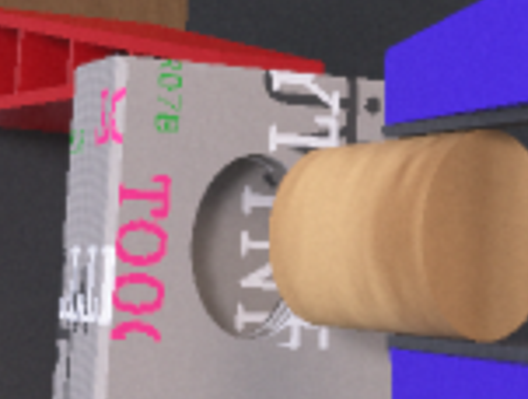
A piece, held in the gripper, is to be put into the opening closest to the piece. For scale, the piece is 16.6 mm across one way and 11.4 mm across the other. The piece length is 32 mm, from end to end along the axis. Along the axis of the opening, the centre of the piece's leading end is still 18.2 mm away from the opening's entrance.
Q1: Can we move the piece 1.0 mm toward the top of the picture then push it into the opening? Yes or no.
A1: No. That move goes the wrong way. Shift the piece 1.0 mm toward the bottom of the picture. Then slide it straight in.
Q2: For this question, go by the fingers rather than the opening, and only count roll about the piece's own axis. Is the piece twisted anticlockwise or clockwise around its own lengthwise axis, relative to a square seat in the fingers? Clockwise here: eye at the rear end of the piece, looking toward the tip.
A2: Clockwise
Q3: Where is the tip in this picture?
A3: (324, 236)
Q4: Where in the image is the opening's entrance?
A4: (254, 246)
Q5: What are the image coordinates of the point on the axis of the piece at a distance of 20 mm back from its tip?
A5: (418, 235)
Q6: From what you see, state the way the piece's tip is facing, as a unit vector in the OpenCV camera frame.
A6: [-0.35, 0.11, 0.93]
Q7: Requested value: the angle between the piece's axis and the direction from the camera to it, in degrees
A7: 23°
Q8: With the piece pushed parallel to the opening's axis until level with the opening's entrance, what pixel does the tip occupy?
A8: (255, 237)
